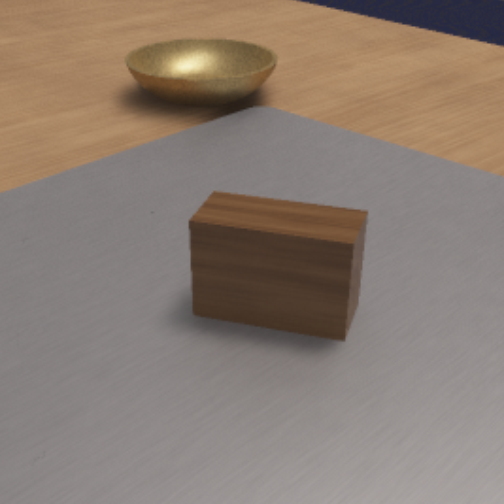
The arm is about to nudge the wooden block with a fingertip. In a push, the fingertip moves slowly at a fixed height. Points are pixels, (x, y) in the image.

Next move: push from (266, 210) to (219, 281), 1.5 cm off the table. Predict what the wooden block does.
It slides, and turns counterclockwise by about 50° (seen from above).
